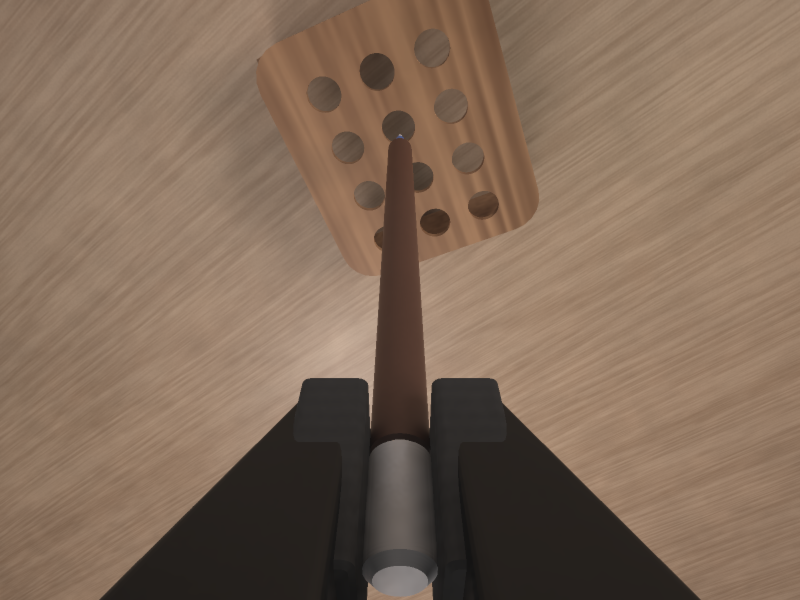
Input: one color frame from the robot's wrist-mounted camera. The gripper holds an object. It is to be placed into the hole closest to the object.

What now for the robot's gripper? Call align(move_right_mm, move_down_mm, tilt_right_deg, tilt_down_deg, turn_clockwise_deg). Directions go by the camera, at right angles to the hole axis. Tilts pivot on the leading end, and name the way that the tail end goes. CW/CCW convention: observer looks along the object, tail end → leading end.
align(-0.5, -0.4, 0, 0, 0)

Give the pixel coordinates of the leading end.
[400, 135]

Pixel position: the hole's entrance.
[398, 127]

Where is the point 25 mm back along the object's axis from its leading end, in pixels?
[400, 159]

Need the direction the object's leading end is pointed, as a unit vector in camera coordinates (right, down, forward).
[0.00, -0.54, 0.84]

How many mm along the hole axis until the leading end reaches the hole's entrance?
Can't tell exactly from nearly end-on: roughly 0 to 20 mm. A side view would settle it.

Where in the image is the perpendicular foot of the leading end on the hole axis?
[398, 134]

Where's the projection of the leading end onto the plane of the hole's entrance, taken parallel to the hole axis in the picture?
[399, 129]

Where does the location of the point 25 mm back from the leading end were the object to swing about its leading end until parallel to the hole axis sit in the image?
[400, 159]
